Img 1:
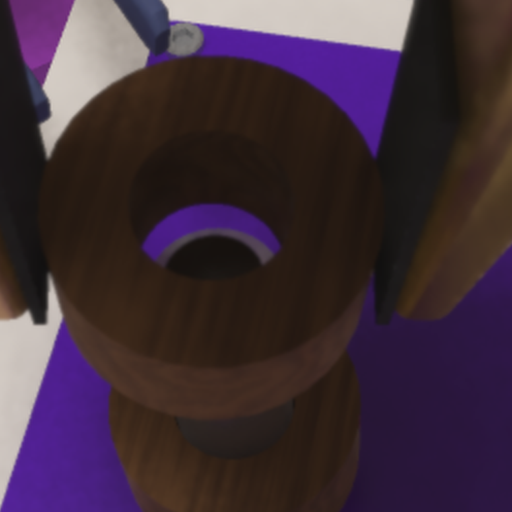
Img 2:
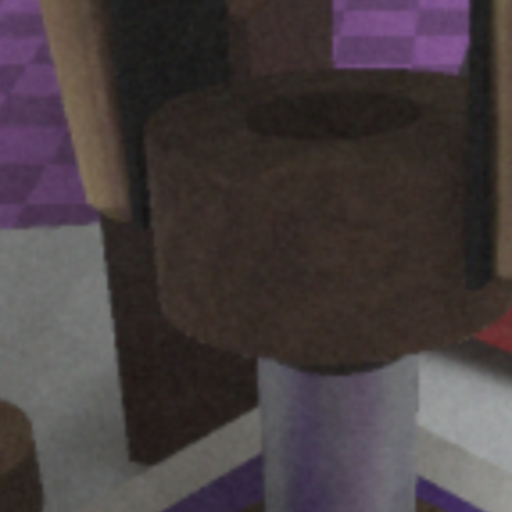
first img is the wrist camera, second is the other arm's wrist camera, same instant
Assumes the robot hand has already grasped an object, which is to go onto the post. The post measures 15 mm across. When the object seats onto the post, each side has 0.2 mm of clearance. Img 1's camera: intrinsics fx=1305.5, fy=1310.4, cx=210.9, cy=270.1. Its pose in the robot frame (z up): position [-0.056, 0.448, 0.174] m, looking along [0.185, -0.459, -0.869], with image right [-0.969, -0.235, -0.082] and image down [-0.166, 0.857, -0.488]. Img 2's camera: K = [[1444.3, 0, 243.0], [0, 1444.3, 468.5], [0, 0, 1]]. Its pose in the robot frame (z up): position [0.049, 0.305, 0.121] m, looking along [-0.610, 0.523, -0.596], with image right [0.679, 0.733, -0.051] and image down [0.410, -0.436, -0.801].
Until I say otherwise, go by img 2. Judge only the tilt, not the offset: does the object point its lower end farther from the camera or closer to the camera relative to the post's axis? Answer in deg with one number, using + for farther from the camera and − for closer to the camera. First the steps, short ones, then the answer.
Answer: Lower end at (338, 289)
10 mm back along its center line: (335, 181)
If it were straight, that would be at (336, 187)
The difference has a component of 6.9 px farther from the camera
At about 5.12 px/mm, that's 6.9 / 5.12 = 1.3 mm
Its rear end leans asin(1.3 / 10) = 7° that way, so its lower end points closer to the camera
=> -7
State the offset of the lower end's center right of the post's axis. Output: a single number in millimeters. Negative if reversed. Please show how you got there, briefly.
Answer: Lower end at (338, 289), post at (337, 312)
Gap along the axis ≈ 2.2 mm
Pushed straight on, it lands at (338, 311)
Its miss has a component of 1.5 px right
Scale that way ≈ 11.06 px/mm
Offset = 1.5 / 11.06 = 0.1 mm
=> 0.1
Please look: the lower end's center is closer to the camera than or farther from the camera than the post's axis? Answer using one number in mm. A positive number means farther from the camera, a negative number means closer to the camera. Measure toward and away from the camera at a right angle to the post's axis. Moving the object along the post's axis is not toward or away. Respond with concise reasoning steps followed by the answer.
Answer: Img 2: lower end at (338, 289), post at (337, 312)
Img 1: lower end at (211, 271), post at (213, 279)
Let g be the gap along the axis, d the offset away from img 2's camera, and s the offset to the right in img 2
s ≈ 0.1 mm
In img 2 it looks 2.0 mm out along the axis: 0.86 g + 0.51 d = 2.0
In img 1 it looks 0.9 mm out along the axis: 0.49 g - 0.8 d - 0.34 s = 0.9
Solving: g = 2.2 mm, d = 0.2 mm
=> 0.2
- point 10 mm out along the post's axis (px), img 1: (205, 230)
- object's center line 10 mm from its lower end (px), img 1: (211, 230)
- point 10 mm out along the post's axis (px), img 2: (335, 212)
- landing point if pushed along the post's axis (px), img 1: (213, 281)
